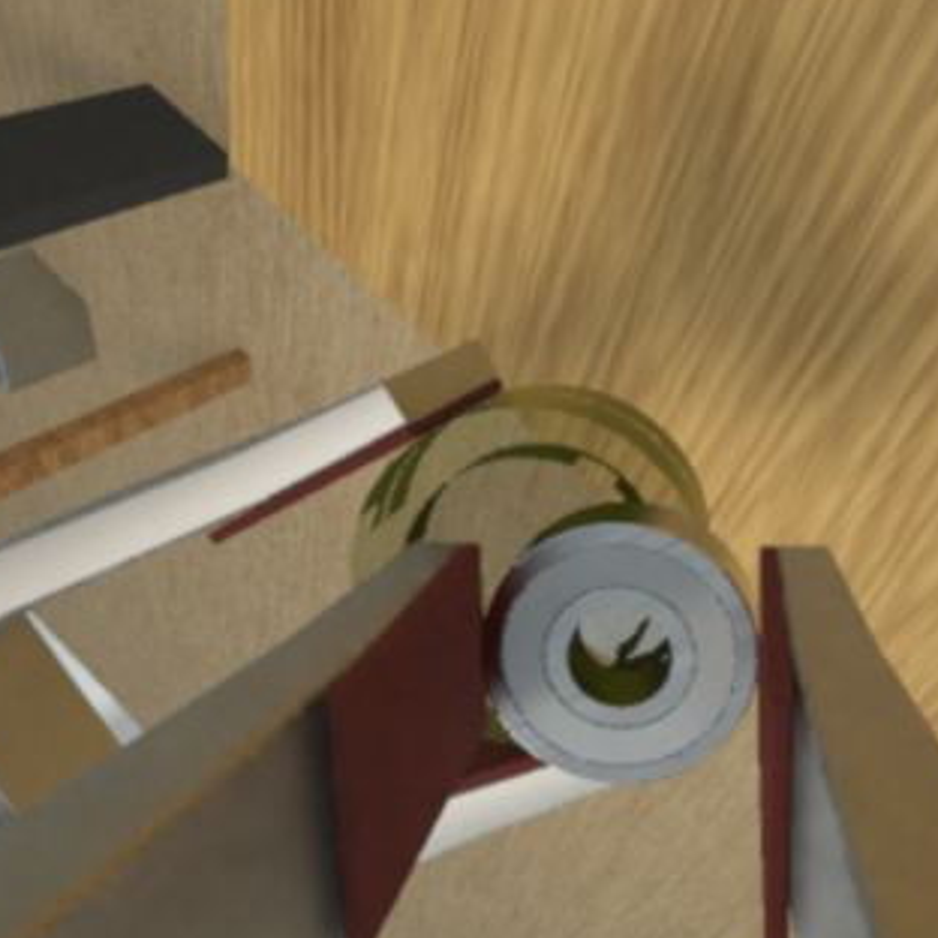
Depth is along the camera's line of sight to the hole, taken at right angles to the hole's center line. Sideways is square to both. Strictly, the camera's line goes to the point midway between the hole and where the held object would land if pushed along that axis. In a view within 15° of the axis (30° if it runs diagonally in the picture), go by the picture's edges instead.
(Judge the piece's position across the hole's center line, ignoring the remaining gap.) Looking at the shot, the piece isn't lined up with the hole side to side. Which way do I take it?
Left

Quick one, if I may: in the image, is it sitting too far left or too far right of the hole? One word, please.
right

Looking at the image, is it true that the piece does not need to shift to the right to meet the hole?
Yes
